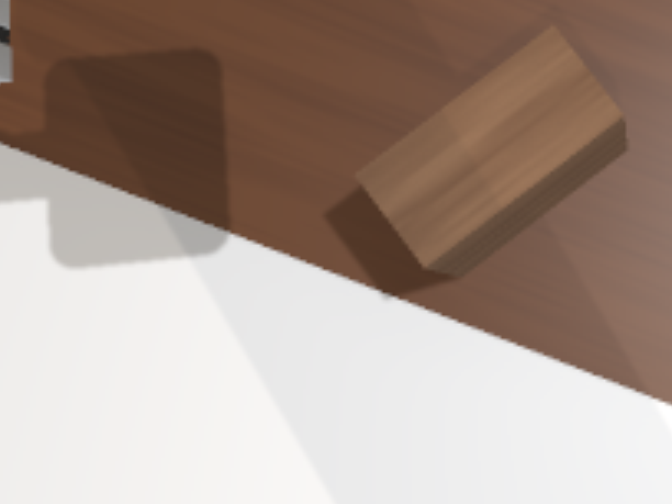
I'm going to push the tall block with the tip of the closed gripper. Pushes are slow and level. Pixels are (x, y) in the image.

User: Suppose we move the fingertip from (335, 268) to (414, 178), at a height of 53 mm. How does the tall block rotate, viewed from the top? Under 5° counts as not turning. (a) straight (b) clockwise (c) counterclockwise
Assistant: b
